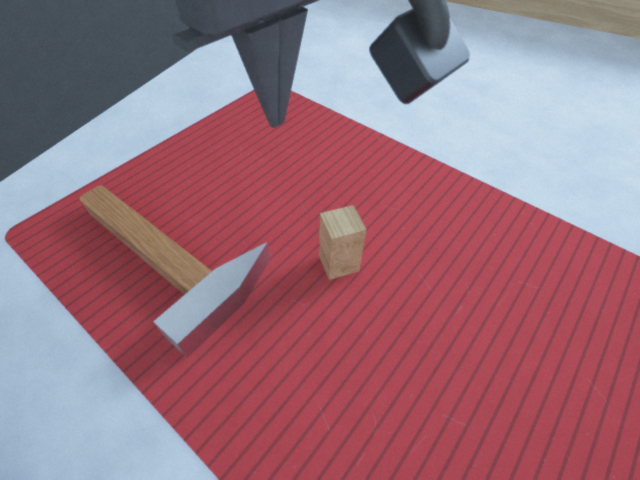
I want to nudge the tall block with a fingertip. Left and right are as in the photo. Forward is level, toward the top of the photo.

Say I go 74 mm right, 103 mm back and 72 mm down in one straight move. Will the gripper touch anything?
Yes
